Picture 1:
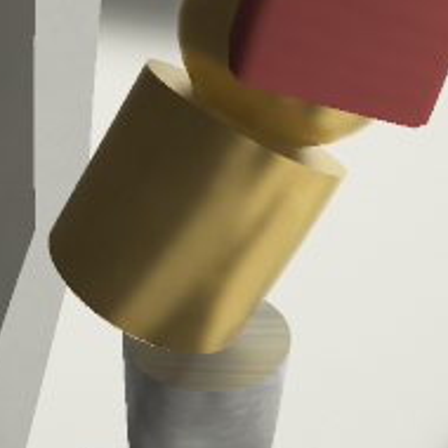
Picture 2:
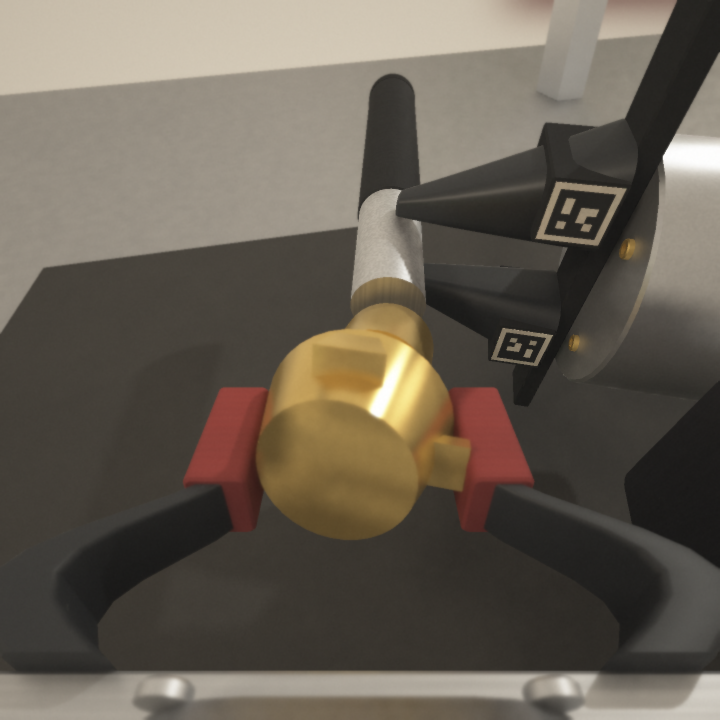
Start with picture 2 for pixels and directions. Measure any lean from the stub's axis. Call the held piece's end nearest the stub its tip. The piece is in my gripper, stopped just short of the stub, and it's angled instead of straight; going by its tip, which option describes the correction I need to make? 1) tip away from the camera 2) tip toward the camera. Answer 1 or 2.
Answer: 2

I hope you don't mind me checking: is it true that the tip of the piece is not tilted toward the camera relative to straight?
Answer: Yes

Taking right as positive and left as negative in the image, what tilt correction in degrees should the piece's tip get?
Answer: -8°

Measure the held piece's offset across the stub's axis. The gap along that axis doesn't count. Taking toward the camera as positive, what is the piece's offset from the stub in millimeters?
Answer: -7.4 mm
